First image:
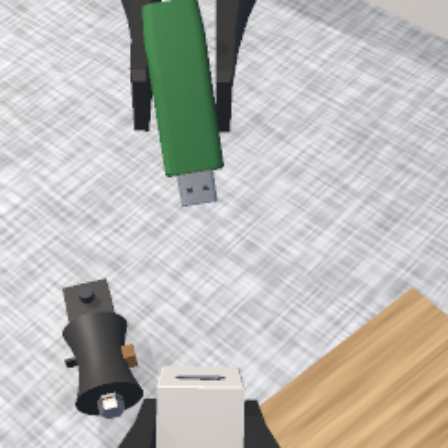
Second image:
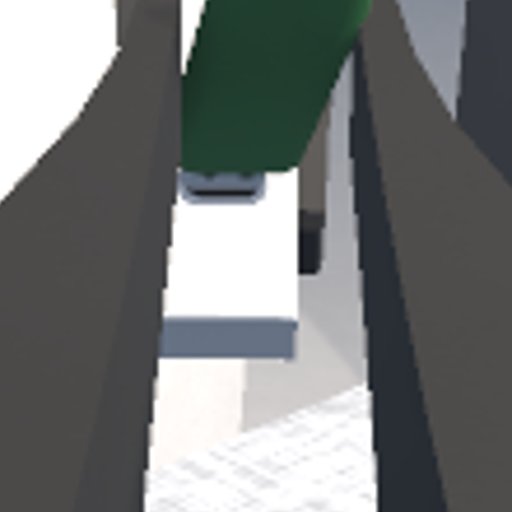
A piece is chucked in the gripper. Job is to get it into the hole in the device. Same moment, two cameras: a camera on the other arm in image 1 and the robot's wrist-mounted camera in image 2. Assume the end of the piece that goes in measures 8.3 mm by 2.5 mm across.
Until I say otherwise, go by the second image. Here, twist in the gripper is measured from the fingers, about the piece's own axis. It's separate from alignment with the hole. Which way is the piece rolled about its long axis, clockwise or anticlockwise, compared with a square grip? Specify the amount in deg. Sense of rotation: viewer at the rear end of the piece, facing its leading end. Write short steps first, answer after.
Across its leading end, its midline runs from (180, 177) to (262, 179)
Square in the fingers, that would run from (180, 174) to (263, 181)
So it's rolled about 4° anticlockwise
So: 4° anticlockwise

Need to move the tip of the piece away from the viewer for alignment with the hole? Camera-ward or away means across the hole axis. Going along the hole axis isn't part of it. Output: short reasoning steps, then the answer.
The second image: leading end at (221, 178), hole at (222, 184)
The first image: leading end at (199, 204), hole at (200, 377)
Let g be the gap along the axis, d the offset away from the second image's camera, and s the offset to the right in the second image
s ≈ 0.0 mm
In the second image it looks 0.6 mm out along the axis: 0.37 g + 0.93 d = 0.6
In the first image it looks 39.6 mm out along the axis: 0.99 g - 0.17 d - 0.01 s = 39.6
Solving: g = 37.5 mm, d = -14.3 mm
So: yes

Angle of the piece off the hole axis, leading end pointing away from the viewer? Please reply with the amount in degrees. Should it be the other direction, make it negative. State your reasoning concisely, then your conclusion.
Leading end at (221, 178)
30 mm back along its center line: (275, 34)
If it were straight, that would be at (216, 46)
The difference has a component of 11.5 px away from the viewer
At about 10.63 px/mm, that's 11.5 / 10.63 = 1.1 mm
Its rear end leans asin(1.1 / 30) = 2° that way, so its leading end points toward the viewer
So: -2
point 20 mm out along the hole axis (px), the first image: (202, 285)
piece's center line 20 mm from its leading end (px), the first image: (186, 113)
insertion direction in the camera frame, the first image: [-0.01, 0.98, 0.18]
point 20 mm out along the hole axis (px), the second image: (219, 117)
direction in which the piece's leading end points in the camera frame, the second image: [-0.17, 0.48, 0.86]
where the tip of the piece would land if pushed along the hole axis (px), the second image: (226, 300)
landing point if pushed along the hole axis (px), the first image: (197, 367)

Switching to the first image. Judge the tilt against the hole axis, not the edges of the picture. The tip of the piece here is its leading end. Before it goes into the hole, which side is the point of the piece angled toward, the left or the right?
It's angled toward the right.

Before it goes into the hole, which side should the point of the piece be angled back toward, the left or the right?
It should be angled back toward the left.
